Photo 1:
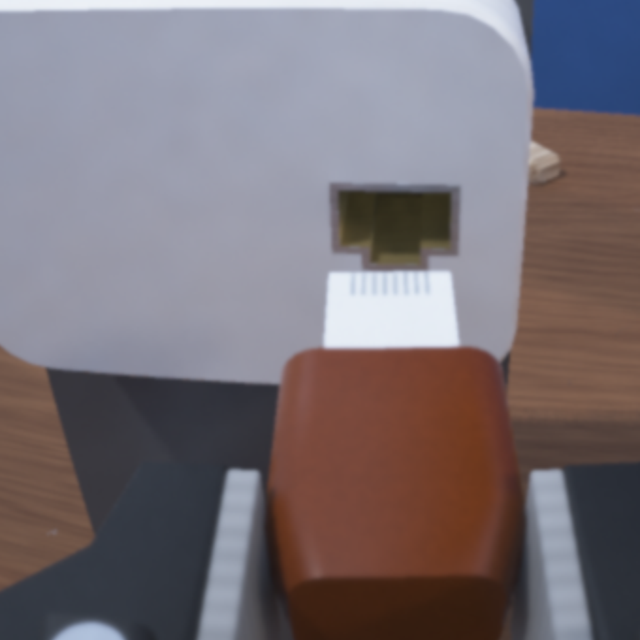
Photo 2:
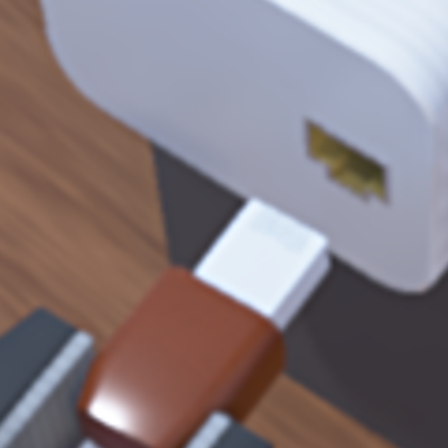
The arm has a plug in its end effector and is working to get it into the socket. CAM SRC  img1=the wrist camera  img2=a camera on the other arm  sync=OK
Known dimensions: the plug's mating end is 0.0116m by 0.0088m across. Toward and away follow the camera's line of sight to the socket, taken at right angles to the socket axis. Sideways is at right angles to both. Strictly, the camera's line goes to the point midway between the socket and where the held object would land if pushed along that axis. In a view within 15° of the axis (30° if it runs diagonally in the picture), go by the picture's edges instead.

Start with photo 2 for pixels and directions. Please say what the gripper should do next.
Swing the plug's back end 3° to the left, pivoting on its tip. Move the plug 0.7 mm to the left and 1.3 mm nearer to the camera. Then push it straight in.
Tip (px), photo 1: [389, 298]
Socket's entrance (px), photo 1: [394, 219]
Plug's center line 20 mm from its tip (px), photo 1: [393, 441]
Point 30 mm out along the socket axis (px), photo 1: [377, 407]
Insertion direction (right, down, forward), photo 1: [0.05, -0.44, 0.90]
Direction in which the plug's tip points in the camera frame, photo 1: [-0.02, -0.44, 0.90]
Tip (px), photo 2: [291, 232]
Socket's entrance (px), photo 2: [347, 161]
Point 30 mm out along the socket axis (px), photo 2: [208, 319]
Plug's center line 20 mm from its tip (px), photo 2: [205, 344]
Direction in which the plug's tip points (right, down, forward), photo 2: [0.54, -0.78, 0.32]
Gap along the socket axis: 12.5 mm
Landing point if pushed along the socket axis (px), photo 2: [347, 168]
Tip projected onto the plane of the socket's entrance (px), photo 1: [395, 231]
